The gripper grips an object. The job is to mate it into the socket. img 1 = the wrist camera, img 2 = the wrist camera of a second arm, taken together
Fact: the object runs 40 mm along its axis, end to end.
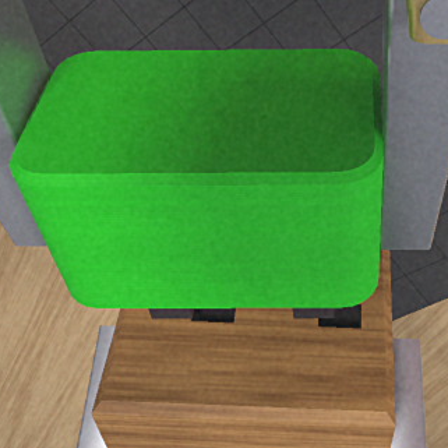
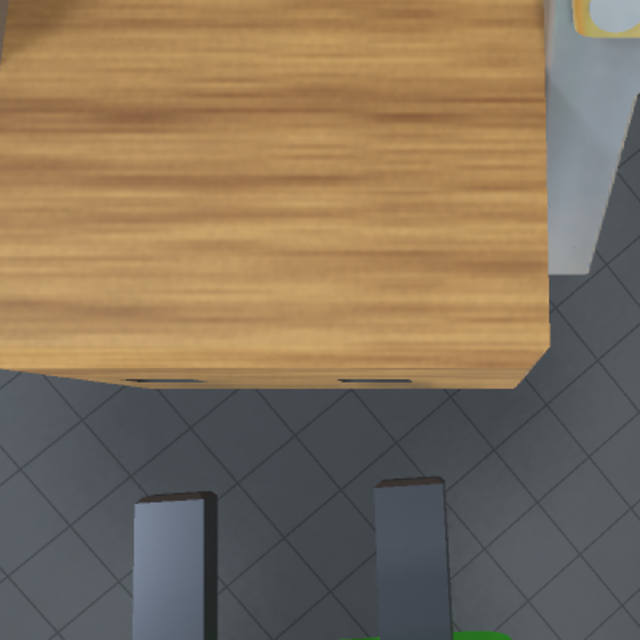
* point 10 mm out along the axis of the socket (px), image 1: [276, 277]
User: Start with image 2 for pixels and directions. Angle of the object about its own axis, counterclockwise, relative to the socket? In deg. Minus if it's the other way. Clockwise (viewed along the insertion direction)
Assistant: 1
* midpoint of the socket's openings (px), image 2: [271, 381]
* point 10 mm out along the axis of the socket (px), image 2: [266, 479]
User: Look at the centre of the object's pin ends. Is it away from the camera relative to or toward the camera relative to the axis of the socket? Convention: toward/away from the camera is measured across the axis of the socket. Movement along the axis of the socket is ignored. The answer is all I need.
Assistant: toward
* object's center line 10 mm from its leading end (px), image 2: [295, 598]
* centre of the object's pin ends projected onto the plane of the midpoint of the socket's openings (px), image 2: [298, 376]
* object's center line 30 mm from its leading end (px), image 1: [216, 169]
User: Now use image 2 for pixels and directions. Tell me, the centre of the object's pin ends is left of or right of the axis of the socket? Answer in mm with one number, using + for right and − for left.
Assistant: 3
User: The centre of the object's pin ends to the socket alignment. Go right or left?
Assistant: left
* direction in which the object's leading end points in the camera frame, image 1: [0.01, 0.68, 0.74]
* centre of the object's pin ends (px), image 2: [293, 486]
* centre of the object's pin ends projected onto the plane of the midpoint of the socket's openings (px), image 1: [247, 345]
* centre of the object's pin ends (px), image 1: [244, 310]
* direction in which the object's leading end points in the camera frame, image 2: [-0.06, -0.98, 0.19]
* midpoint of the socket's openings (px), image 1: [277, 312]
